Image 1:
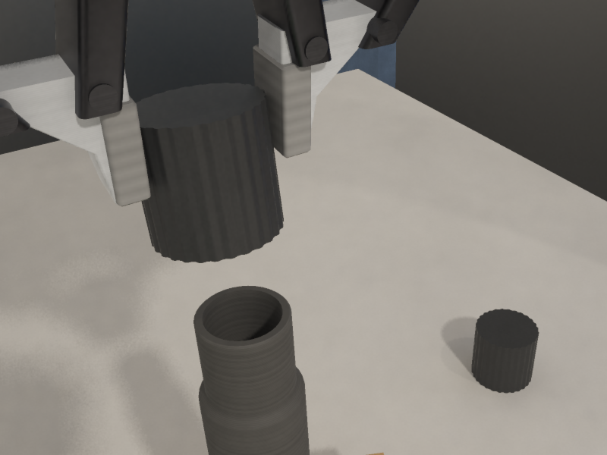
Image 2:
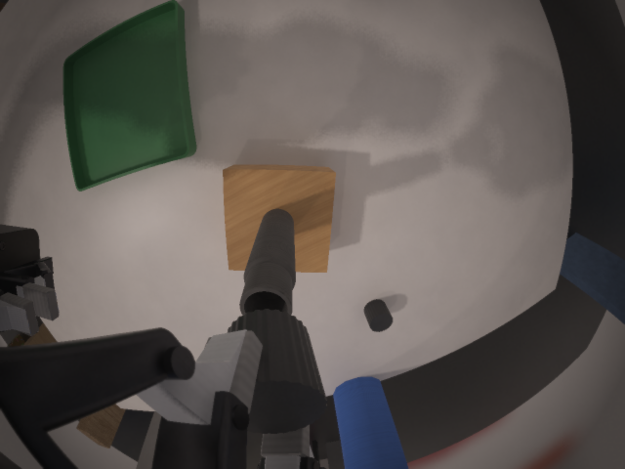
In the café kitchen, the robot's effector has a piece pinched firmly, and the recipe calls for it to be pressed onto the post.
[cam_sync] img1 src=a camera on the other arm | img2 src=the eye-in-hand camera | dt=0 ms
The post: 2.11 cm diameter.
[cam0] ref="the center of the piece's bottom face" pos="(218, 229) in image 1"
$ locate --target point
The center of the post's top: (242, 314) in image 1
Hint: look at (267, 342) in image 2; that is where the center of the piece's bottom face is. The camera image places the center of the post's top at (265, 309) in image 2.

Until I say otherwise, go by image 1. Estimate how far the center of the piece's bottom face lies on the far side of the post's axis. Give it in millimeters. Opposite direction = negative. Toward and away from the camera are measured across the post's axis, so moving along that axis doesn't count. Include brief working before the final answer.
Image 1: leading end at (218, 229), post at (242, 314)
Image 2: leading end at (267, 342), post at (265, 309)
Let g be the gap along the axis, d the offset away from image 1's camera, and s the offset to the right in image 1
s ≈ -2.7 mm
In image 1 it looks 17.4 mm out along the axis: 0.78 g + 0.62 d + 0.01 s = 17.4
In image 2 it looks 1.8 mm across the axis (right is positive): 0.99 d + 0.17 s = 1.8
Solving: g = 20.5 mm, d = 2.3 mm
Answer: 2.3

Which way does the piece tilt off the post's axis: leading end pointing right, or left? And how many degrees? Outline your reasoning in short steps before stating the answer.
Leading end at (218, 229)
20 mm back along its center line: (200, 135)
If it were straight, that would be at (205, 138)
The difference has a component of 4.9 px left
At about 5.39 px/mm, that's 4.9 / 5.39 = 0.9 mm
Its rear end leans asin(0.9 / 20) = 3° that way, so its leading end points right
Answer: right, 3 deg

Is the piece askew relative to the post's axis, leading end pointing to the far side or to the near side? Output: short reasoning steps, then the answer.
Leading end at (218, 229)
20 mm back along its center line: (200, 135)
If it were straight, that would be at (205, 138)
The difference has a component of 4.5 px to the far side
At about 2.22 px/mm, that's 4.5 / 2.22 = 2.0 mm
Its rear end leans asin(2.0 / 20) = 6° that way, so its leading end points to the near side
Answer: near side

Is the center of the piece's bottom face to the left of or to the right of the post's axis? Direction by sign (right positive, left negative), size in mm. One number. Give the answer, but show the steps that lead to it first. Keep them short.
Leading end at (218, 229), post at (242, 314)
Gap along the axis ≈ 20.5 mm
Pushed straight on, it lands at (228, 309)
Its miss has a component of 12.8 px left
Scale that way ≈ 4.68 px/mm
Offset = 12.8 / 4.68 = 2.7 mm
Answer: -2.7
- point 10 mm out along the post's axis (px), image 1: (237, 276)
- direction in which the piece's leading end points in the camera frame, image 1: [0.11, 0.89, 0.45]
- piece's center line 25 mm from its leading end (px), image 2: (272, 408)
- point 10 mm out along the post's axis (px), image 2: (263, 326)
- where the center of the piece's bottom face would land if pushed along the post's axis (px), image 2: (271, 303)

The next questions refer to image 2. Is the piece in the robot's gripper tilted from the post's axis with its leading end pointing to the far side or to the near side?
far side

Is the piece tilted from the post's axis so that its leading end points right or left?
left

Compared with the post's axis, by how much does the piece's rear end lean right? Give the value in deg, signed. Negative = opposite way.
5

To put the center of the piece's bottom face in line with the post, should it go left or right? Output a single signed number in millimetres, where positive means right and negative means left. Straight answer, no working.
-1.8

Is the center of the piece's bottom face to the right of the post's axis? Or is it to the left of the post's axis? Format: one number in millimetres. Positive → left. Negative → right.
-1.8
